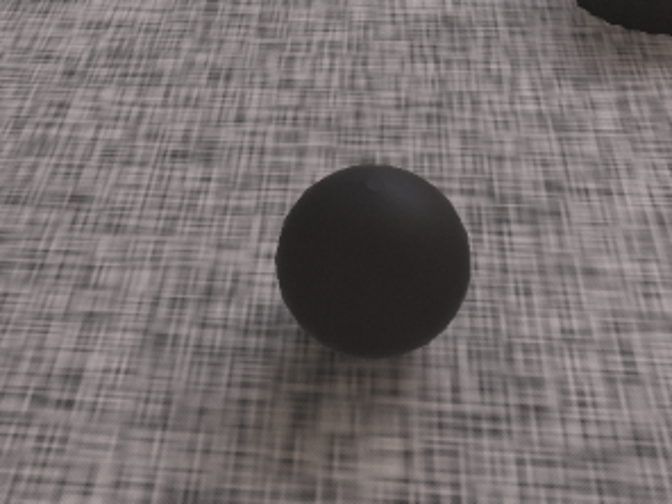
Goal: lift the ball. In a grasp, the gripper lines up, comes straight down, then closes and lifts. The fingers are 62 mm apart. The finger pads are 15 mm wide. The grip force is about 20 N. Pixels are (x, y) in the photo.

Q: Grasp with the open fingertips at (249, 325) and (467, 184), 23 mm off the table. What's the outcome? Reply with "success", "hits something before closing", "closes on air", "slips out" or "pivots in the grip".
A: success
